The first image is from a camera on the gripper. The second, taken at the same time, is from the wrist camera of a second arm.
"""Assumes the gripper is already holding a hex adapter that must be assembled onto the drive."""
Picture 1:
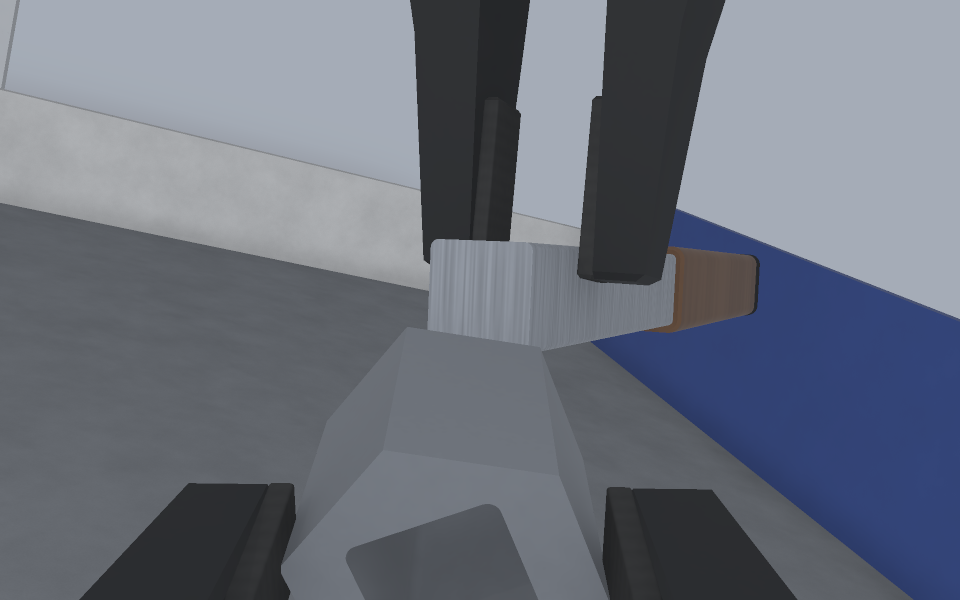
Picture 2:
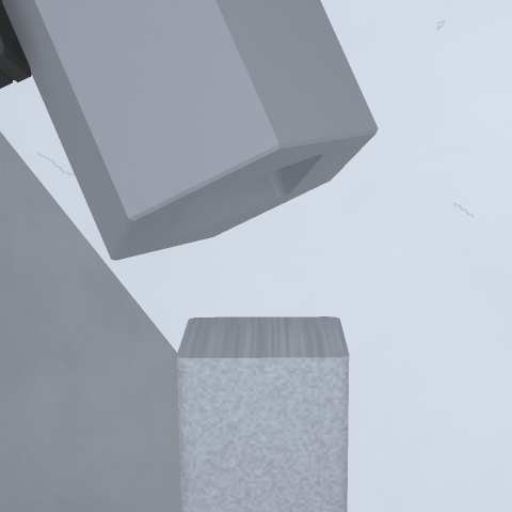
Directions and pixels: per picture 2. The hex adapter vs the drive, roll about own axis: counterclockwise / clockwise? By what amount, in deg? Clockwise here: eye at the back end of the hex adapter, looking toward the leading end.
Counterclockwise, 20°
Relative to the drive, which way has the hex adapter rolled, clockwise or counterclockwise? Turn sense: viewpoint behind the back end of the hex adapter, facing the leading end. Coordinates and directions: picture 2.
Counterclockwise
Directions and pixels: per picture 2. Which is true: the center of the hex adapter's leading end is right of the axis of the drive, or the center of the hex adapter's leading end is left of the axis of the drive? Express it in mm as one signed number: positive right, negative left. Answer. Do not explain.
-2
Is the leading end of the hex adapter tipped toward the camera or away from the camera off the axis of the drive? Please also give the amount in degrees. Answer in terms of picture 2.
Toward, 19°
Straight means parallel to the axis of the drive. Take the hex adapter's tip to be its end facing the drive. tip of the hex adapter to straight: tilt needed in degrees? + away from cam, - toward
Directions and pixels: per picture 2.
+19°
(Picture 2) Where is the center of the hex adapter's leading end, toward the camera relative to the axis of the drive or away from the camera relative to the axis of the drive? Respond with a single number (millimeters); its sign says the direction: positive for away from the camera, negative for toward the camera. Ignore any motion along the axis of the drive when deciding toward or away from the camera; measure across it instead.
+15
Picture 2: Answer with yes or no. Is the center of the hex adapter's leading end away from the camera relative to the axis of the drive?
Yes
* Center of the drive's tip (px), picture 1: (478, 296)
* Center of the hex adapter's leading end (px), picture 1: (455, 438)
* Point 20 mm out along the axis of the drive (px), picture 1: (394, 300)
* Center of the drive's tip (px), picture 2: (263, 335)
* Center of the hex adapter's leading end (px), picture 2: (242, 198)
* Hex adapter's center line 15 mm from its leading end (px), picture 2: (176, 49)
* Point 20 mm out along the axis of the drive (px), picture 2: (261, 74)
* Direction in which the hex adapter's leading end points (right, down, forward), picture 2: [0.40, 0.91, -0.07]
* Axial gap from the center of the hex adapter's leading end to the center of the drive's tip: 9 mm
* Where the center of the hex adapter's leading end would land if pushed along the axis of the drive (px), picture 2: (243, 295)
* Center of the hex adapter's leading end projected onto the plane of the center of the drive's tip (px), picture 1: (489, 426)
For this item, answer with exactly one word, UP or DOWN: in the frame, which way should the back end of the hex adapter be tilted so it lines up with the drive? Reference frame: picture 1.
UP
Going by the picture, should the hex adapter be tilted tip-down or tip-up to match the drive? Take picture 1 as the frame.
tip-down
